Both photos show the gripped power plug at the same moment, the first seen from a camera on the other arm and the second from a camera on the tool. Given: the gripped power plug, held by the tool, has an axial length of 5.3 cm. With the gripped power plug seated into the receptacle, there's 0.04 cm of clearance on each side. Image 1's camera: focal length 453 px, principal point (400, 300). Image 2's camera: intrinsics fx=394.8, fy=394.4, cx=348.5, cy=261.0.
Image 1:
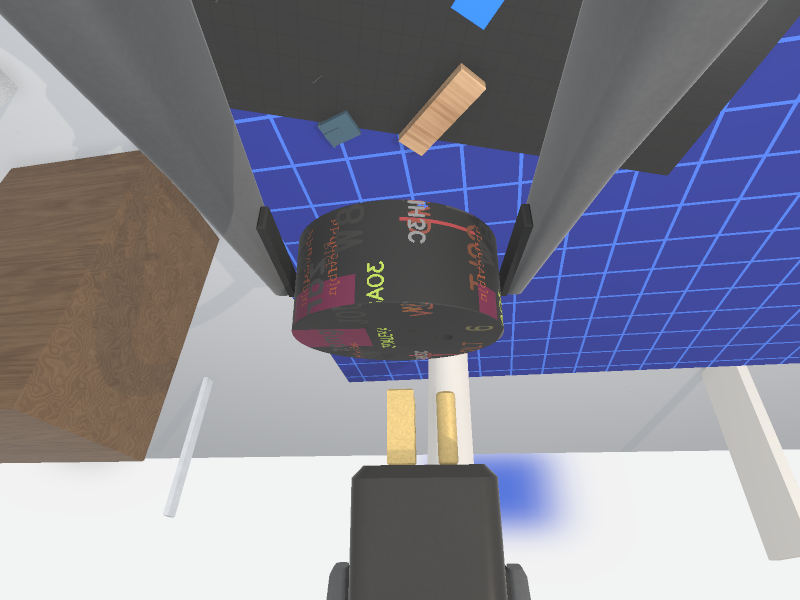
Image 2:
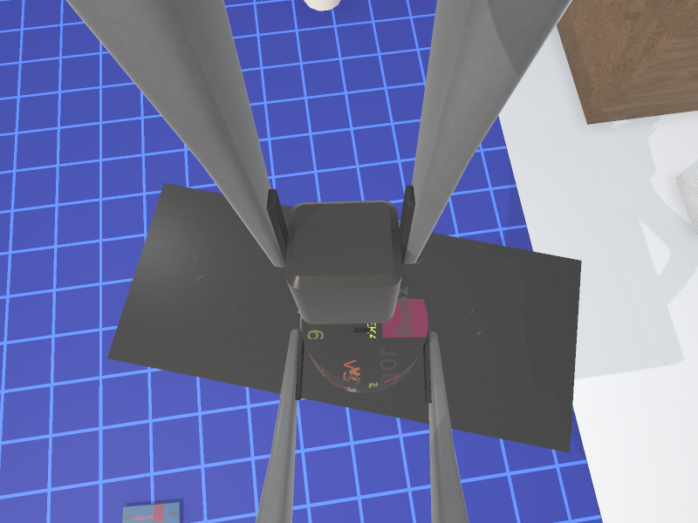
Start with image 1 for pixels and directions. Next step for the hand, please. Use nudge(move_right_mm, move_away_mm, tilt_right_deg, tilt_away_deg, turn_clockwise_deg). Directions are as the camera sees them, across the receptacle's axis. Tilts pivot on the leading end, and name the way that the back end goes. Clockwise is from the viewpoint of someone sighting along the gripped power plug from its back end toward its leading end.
nudge(0.0, 0.4, 0, 0, 0)

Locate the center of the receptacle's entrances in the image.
(421, 338)

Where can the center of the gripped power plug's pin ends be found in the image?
(422, 392)

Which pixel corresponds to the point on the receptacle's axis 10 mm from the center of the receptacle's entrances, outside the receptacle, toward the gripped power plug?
(421, 375)

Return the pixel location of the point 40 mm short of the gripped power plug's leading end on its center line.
(427, 573)

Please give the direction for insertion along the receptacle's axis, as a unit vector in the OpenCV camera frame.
[0.00, -0.94, 0.34]

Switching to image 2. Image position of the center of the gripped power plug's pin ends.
(348, 304)

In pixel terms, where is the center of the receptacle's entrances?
(349, 315)

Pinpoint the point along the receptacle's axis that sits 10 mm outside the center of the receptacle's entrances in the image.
(349, 307)

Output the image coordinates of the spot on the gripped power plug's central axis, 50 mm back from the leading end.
(343, 242)

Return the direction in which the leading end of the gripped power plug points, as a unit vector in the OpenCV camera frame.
[0.03, 0.45, 0.89]

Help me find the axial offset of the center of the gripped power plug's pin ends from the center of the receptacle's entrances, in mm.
14.4 mm

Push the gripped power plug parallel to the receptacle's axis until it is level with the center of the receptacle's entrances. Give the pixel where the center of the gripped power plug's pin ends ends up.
(349, 316)

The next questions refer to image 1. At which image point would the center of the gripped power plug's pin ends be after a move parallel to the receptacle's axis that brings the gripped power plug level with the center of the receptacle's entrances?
(421, 337)
